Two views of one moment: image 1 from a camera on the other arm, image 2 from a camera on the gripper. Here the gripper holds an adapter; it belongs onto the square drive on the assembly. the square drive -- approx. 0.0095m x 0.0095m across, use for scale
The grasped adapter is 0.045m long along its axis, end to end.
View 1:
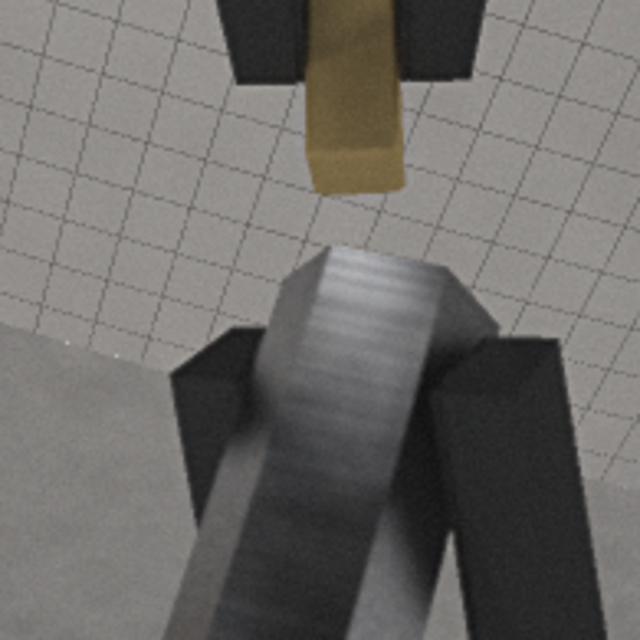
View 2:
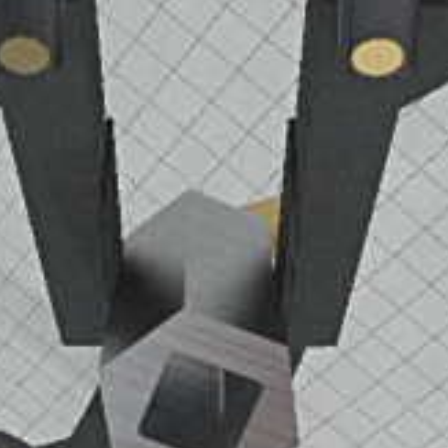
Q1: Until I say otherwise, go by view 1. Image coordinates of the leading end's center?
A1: (391, 300)

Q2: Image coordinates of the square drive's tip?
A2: (356, 177)

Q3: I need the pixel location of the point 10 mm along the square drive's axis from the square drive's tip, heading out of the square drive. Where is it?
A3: (358, 268)

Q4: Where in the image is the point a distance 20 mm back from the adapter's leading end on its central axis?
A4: (336, 490)

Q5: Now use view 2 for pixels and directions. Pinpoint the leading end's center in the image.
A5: (200, 265)

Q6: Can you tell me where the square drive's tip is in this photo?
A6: (245, 251)

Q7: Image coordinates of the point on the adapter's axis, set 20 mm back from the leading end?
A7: (200, 318)

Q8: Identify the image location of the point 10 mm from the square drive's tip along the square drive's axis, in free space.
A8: (233, 257)

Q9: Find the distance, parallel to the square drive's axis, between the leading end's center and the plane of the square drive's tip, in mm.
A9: 14 mm

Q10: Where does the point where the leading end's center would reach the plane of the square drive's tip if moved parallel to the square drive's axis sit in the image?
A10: (221, 255)

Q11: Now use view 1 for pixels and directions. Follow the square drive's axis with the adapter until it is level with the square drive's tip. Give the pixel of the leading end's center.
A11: (386, 167)

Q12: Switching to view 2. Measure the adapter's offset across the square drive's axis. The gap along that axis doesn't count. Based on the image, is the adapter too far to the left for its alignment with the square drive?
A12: Yes

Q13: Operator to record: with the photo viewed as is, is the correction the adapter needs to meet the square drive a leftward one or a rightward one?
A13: Rightward

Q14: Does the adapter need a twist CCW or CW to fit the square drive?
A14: It needs a 2° twist CCW.

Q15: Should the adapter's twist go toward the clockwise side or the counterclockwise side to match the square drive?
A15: counterclockwise

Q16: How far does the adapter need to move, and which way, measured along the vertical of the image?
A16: 1 mm toward the top

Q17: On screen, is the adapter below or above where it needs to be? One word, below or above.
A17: below

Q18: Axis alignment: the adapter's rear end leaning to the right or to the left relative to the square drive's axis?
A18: right

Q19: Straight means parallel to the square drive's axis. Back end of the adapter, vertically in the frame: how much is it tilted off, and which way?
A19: 12°, down
